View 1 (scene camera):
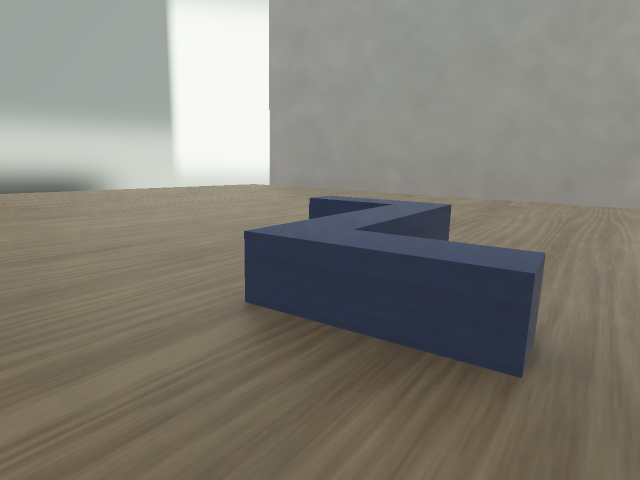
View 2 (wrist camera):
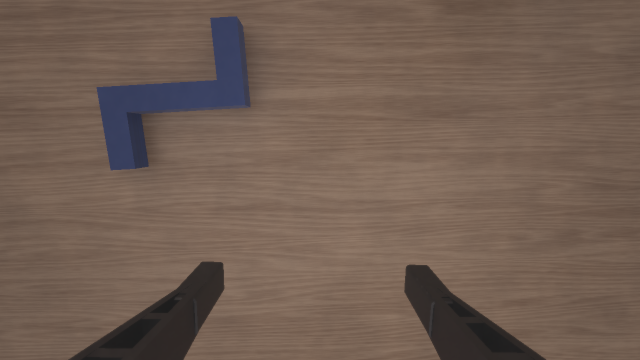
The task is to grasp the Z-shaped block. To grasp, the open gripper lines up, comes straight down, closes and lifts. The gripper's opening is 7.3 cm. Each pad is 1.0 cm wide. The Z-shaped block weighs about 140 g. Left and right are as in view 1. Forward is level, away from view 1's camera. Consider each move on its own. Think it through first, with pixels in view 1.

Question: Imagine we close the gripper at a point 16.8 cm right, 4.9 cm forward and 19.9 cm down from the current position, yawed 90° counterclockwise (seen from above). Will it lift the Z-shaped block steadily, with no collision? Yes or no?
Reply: Open fingertips: [326, 248] and [479, 276]
Their height above the table: 0.4 cm
Way in: clear.
The fingers overlap it by 2.0 cm from their tips.
Width at the pads: 2.5 cm
Once gripped, the pads press on it head-on.
Weight: about 140 g
Center of mass: [376, 239], 0.1 cm horizontally from the middle of where it's gripped
The pads can hold that.
Answer: Yes

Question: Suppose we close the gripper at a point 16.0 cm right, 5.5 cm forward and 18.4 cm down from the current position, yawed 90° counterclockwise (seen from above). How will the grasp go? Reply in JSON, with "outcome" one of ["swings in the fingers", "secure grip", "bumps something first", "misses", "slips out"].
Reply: Open fingertips: [311, 216] and [457, 234]
Their height above the table: 1.9 cm
Way in: clear.
The fingers overlap it by 0.4 cm from their tips.
Width at the pads: 2.5 cm
Once gripped, the pads press on it about 5° from head-on.
Weight: about 140 g
Center of mass: [376, 239], 0.2 cm horizontally from the middle of where it's gripped
The pads can hold that.
Answer: {"outcome": "secure grip"}
